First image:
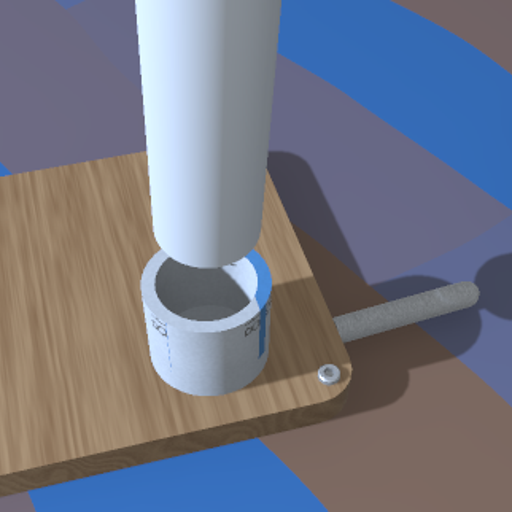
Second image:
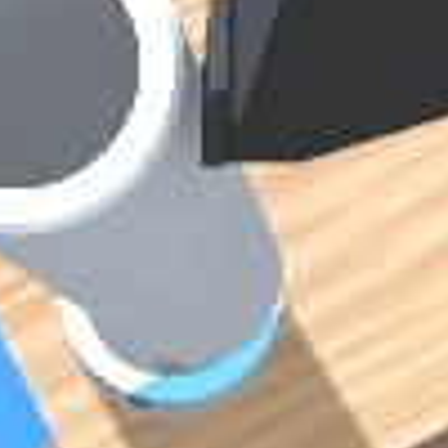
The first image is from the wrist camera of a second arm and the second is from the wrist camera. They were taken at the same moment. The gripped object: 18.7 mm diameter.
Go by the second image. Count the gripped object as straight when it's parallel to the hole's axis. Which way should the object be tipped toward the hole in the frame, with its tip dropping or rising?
dropping
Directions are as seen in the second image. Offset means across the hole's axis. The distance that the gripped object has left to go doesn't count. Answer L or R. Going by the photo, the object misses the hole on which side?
R
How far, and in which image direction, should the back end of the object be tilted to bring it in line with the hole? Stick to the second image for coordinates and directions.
4° to the right
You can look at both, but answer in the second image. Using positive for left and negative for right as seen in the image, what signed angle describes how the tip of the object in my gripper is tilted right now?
-4°
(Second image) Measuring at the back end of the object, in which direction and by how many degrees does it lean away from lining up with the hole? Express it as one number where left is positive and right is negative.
+4°
